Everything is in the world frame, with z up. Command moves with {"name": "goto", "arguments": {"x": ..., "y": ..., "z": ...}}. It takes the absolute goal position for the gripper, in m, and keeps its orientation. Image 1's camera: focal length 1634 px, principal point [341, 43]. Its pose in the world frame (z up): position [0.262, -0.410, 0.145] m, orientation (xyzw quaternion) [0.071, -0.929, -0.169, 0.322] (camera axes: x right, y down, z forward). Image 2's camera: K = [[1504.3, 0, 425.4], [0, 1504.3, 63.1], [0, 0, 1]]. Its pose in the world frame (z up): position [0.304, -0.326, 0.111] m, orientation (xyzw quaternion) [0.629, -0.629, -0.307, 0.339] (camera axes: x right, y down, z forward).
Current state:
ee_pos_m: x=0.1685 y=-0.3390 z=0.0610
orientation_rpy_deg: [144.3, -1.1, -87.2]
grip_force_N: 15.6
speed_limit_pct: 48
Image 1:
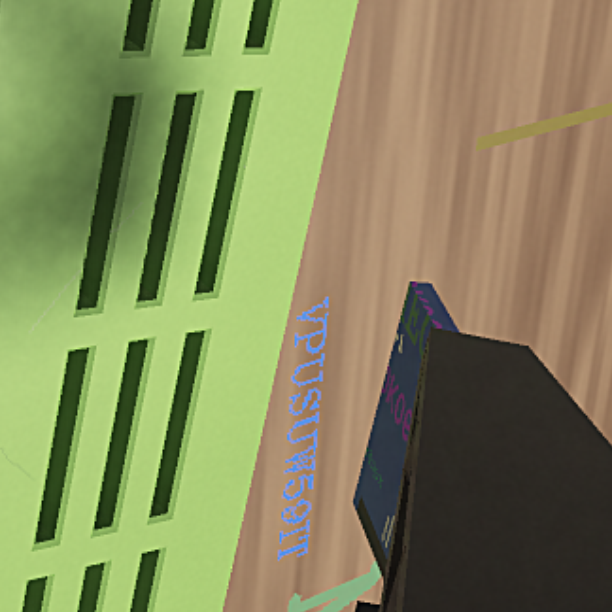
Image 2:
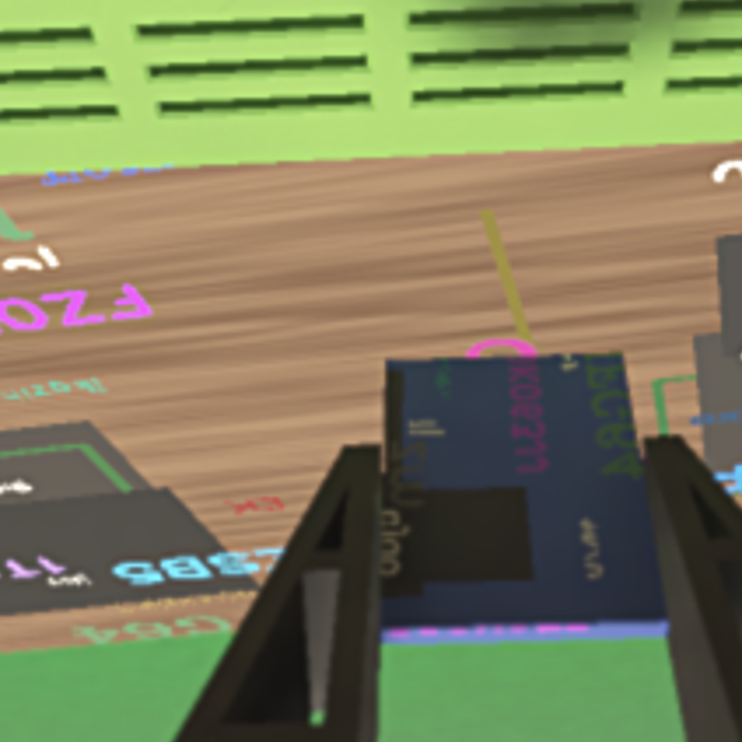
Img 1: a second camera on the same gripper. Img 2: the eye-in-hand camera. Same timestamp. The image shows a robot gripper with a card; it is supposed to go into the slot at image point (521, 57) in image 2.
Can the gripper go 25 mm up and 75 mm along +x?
{"name": "goto", "arguments": {"x": 0.2435, "y": -0.3390, "z": 0.0860}}

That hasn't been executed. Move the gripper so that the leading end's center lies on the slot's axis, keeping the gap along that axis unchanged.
{"name": "goto", "arguments": {"x": 0.1741, "y": -0.3430, "z": 0.0610}}
